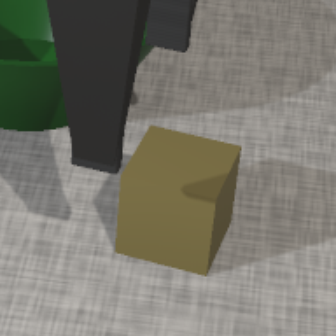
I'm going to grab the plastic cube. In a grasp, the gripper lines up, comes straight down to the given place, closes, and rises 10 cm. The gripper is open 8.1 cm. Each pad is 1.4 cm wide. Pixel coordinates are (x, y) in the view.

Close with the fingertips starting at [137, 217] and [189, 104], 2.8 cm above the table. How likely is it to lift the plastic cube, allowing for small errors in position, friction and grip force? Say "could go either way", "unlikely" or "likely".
likely
